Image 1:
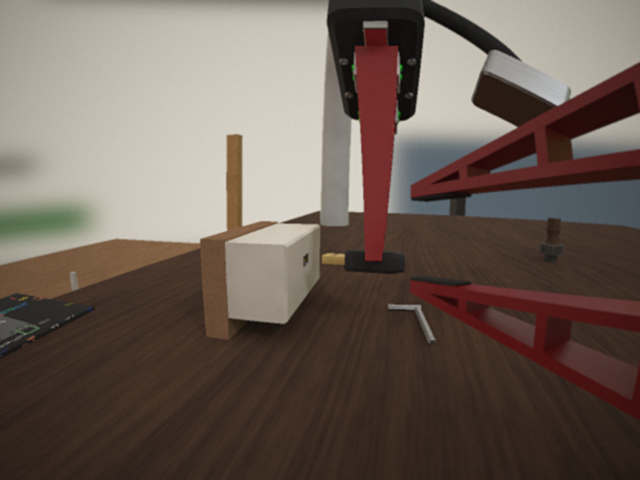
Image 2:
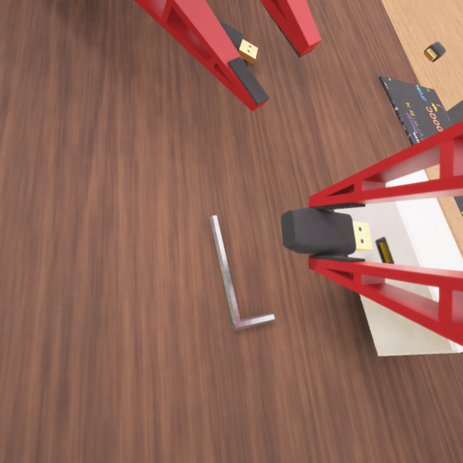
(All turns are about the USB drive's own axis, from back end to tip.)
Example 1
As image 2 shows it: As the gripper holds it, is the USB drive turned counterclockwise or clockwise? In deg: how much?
16° counterclockwise

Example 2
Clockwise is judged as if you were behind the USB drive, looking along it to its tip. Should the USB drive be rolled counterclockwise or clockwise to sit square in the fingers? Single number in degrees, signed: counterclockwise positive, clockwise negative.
-16

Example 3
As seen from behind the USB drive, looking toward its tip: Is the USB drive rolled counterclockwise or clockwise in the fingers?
counterclockwise
